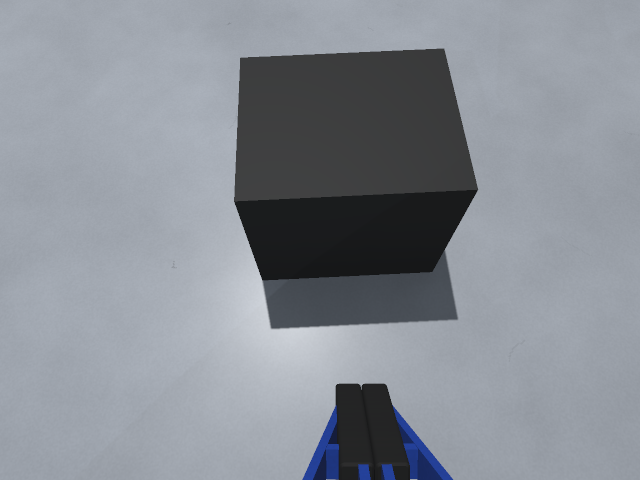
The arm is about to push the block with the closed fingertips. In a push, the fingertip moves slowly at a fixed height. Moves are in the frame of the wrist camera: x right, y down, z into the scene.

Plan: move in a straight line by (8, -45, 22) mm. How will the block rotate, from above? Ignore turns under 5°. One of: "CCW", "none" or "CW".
CCW

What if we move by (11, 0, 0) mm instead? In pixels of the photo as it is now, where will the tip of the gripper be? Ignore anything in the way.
(399, 396)

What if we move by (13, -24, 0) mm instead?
(406, 312)
